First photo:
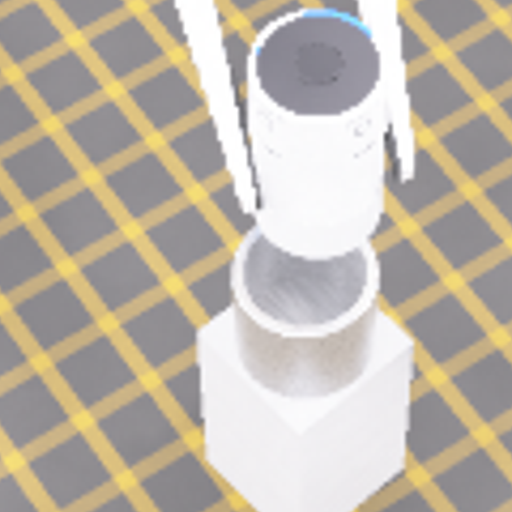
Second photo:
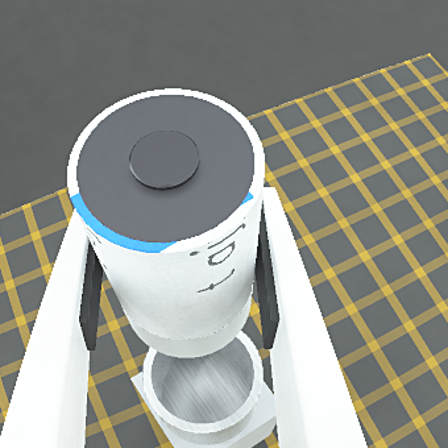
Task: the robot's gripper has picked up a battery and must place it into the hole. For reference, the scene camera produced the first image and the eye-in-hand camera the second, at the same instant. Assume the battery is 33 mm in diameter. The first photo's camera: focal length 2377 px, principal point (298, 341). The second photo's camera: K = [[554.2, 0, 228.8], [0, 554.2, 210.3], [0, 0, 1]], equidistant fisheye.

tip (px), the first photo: (317, 204)
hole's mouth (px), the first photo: (305, 271)
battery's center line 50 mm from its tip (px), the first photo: (318, 92)
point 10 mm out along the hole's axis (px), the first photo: (305, 253)
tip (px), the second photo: (187, 297)
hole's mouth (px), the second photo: (202, 373)
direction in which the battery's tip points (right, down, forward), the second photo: [0.00, 0.50, 0.86]
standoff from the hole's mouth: 48.4 mm
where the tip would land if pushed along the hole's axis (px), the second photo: (197, 348)
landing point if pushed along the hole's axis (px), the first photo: (316, 297)
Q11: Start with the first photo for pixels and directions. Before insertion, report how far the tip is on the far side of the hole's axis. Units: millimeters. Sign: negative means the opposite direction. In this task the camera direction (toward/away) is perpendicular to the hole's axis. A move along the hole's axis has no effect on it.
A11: -8.2
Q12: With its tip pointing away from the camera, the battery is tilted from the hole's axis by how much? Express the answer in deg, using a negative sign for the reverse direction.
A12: 0
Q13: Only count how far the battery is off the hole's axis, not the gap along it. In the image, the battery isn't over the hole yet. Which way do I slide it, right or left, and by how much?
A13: Left, 3.2 mm
